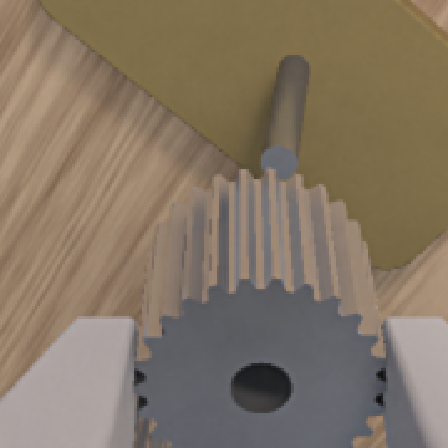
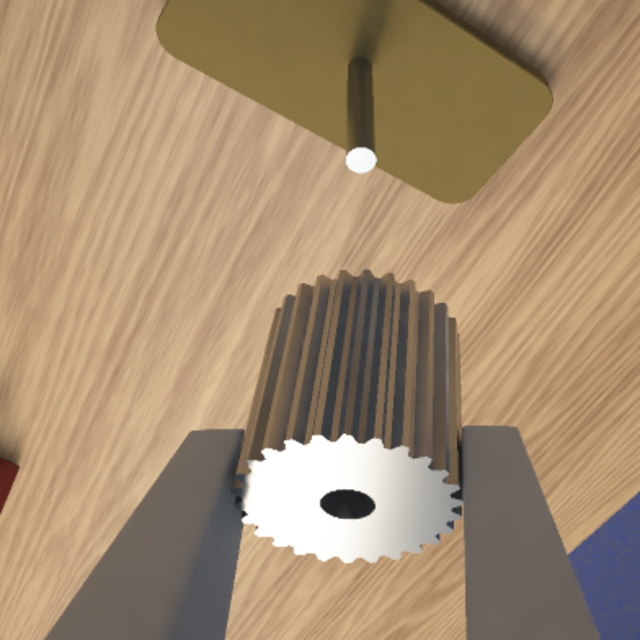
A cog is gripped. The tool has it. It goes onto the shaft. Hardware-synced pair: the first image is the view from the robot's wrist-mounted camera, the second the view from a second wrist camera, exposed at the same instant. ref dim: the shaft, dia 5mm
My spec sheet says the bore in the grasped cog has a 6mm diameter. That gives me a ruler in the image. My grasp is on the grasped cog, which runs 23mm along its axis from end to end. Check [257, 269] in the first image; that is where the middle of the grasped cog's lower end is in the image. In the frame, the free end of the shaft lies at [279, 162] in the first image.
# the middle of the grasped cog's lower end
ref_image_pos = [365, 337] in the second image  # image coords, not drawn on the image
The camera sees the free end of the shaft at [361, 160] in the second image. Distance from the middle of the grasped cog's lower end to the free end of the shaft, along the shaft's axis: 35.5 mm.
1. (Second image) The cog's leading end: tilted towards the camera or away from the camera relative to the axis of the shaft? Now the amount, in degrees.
1 degree towards
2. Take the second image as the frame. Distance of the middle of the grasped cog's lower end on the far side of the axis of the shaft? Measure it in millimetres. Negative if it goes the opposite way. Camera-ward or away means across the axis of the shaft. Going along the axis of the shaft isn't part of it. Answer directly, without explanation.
4.1
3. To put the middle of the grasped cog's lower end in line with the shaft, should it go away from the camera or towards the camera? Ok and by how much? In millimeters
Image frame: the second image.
4.1 mm towards
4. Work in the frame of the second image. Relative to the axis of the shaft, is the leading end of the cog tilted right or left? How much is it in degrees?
6 degrees right
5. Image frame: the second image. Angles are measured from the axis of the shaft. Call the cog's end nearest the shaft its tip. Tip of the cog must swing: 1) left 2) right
1
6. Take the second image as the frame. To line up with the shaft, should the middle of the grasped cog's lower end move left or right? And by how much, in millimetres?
0.3 mm left
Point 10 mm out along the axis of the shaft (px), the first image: [273, 196]
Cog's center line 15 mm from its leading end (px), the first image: [259, 343]
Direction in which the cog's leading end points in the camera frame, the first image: [0.00, -0.56, 0.83]
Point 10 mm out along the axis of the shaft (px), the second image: [361, 196]
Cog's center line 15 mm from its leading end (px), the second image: [354, 438]
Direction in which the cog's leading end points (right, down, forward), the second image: [0.02, -0.58, 0.81]
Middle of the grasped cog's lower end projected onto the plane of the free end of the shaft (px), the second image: [363, 180]
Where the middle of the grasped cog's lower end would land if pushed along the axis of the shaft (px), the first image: [279, 135]
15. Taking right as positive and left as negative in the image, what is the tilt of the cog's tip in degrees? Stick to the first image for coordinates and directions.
-5°
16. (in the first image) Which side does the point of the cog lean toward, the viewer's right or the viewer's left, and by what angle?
The viewer's left, 5°
